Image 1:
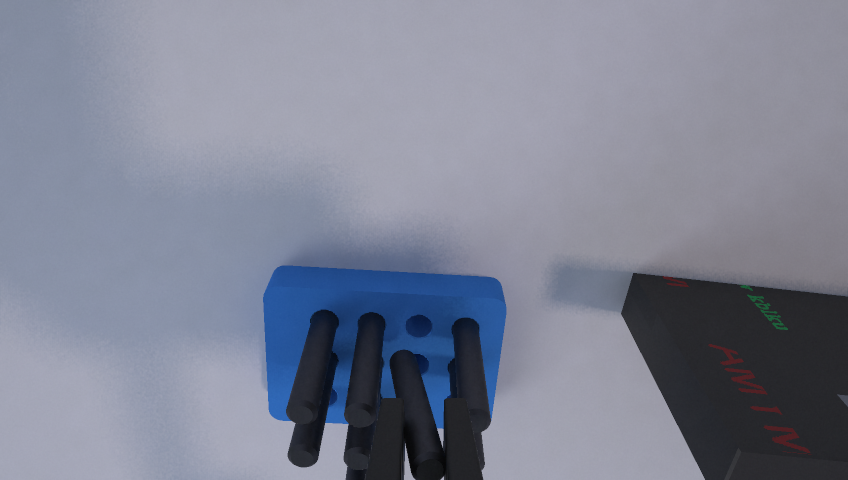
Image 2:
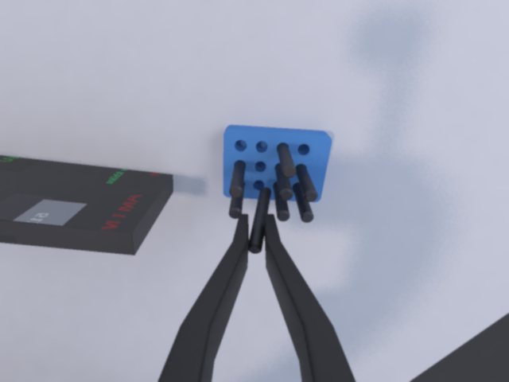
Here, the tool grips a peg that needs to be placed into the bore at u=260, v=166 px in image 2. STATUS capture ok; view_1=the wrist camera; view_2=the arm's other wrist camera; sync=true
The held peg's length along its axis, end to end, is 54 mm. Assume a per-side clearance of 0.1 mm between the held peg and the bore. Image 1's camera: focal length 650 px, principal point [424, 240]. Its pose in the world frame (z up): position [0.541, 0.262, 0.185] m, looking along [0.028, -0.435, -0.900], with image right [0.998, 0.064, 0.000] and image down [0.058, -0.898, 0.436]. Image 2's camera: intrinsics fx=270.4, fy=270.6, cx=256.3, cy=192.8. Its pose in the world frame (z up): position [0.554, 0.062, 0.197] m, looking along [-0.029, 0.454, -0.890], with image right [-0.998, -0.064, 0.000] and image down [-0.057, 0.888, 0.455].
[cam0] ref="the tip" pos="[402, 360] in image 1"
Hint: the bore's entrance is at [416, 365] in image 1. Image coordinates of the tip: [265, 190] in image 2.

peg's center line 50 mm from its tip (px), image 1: [427, 459]
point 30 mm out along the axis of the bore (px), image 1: [414, 430]
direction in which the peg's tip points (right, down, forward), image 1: [-0.14, -0.26, 0.95]
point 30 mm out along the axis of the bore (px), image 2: [260, 184]
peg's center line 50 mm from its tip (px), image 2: [255, 244]
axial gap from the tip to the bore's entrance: 14.0 mm
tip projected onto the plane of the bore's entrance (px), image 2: [265, 182]
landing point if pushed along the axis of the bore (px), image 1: [403, 333]
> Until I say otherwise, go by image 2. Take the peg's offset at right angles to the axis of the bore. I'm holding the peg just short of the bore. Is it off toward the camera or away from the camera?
It's off away from the camera.
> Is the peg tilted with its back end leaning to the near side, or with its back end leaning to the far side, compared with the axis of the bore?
far side
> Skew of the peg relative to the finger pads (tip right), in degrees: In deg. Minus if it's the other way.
8
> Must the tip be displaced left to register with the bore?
yes
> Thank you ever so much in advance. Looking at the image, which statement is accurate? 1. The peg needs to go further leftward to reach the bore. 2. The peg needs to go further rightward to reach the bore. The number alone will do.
1
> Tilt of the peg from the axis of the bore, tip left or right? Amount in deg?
right, 9°
